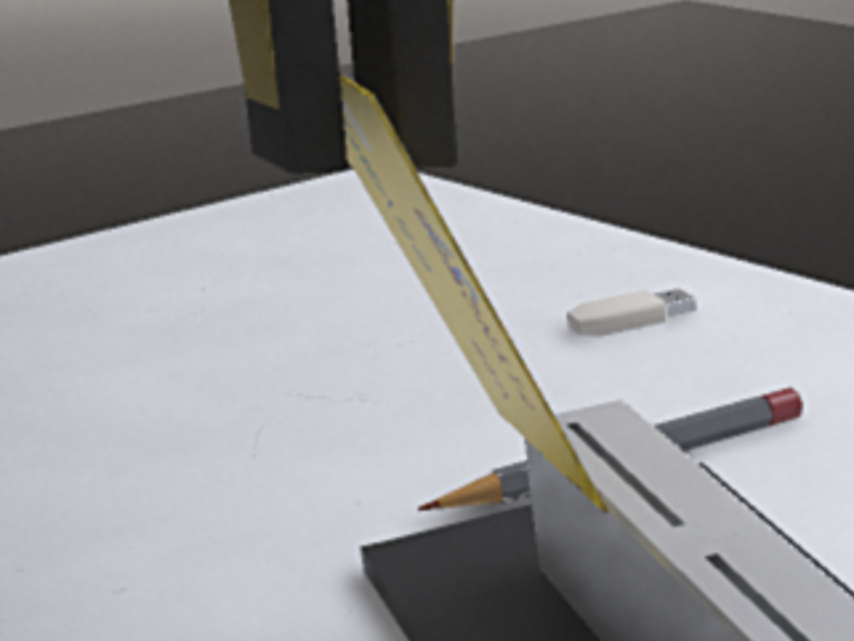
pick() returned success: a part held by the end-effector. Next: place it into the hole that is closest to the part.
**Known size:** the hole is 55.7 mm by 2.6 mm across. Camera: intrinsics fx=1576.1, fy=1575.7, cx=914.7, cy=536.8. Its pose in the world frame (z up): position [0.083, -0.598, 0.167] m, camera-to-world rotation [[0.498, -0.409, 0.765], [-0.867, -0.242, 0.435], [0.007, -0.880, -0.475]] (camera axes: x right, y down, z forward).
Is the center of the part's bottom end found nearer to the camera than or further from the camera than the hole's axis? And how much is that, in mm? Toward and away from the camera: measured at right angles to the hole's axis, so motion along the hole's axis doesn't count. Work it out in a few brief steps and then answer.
Tip at (550, 460), hole at (622, 471)
Gap along the axis ≈ 6.1 mm
Pushed straight in, it lands at (553, 487)
Its miss has a component of 10.3 px nearer to the camera
Scale that way ≈ 2.16 px/mm
Offset = 10.3 / 2.16 = 4.8 mm
Answer: nearer, 4.8 mm
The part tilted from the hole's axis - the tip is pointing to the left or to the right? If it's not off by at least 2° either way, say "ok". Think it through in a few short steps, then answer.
Tip at (550, 460)
50 mm back along its center line: (427, 247)
If it were straight, that would be at (522, 212)
The difference has a component of 97.1 px to the left
At about 5.73 px/mm, that's 97.1 / 5.73 = 16.9 mm
Its top leans asin(16.9 / 50) = 20° that way, so its tip points to the right
Answer: right
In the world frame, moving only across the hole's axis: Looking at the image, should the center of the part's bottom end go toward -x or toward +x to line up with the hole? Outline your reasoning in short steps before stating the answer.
Move to the right ≈ 13.7 mm, along [0.68, -0.74, 0.00]
Move further from the camera ≈ 4.8 mm, along [0.74, 0.68, 0.00]
x: 13.7 × 0.68 + 4.8 × 0.74 = 12.9 mm
Answer: +x
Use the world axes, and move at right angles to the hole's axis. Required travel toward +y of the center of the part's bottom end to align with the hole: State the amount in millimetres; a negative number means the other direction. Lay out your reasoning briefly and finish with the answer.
Move to the right ≈ 13.7 mm, along [0.68, -0.74, 0.00]
Move further from the camera ≈ 4.8 mm, along [0.74, 0.68, 0.00]
y: 13.7 × -0.74 + 4.8 × 0.68 = -6.9 mm
Answer: -6.9
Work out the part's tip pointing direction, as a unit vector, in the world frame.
[0.33, -0.16, -0.93]
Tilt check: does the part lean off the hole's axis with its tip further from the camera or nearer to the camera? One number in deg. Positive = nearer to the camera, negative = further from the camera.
-8
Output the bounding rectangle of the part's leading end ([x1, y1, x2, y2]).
[501, 414, 606, 511]
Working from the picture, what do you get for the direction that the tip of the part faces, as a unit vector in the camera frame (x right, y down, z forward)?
[0.29, 0.72, 0.62]
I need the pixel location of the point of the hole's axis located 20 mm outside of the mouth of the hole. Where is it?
(613, 380)
